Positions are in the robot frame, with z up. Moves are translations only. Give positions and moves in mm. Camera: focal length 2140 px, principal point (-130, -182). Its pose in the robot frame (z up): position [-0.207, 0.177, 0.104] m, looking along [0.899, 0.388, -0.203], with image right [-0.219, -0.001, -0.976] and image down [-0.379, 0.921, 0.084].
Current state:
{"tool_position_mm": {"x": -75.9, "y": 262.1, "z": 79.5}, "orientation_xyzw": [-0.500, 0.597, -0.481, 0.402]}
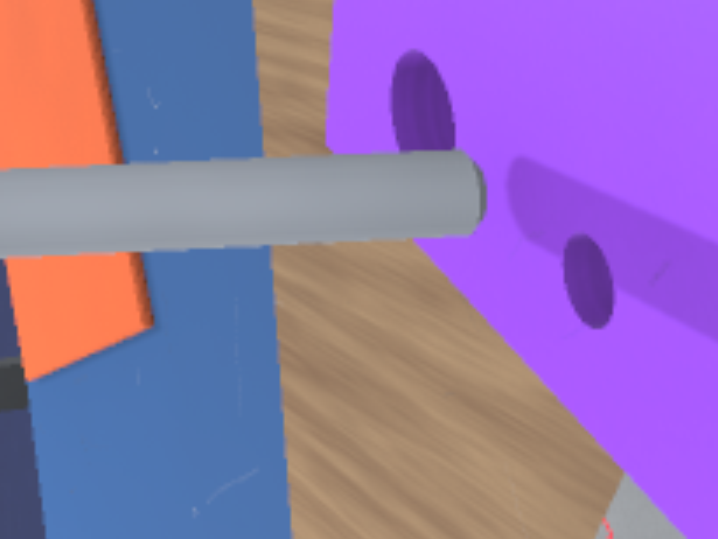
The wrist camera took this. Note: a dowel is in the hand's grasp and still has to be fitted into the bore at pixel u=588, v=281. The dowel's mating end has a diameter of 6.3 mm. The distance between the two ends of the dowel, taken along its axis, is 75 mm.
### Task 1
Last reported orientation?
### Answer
[-0.500, 0.597, -0.481, 0.402]
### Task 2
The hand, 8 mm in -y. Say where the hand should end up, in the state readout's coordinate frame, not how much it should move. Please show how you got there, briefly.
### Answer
Now at {"x": -75.9, "y": 262.1, "z": 79.5}
Move by {"x": 0.0, "y": -8.0, "z": 0.0}
x: -75.9 + 0.0 = -75.9
y: 262.1 - 8.0 = 254.1
z: 79.5 + 0.0 = 79.5
=> {"x": -75.9, "y": 254.1, "z": 79.5}
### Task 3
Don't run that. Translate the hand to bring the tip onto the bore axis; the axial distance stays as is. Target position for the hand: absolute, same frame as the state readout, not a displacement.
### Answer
{"x": -87.4, "y": 262.5, "z": 79.5}
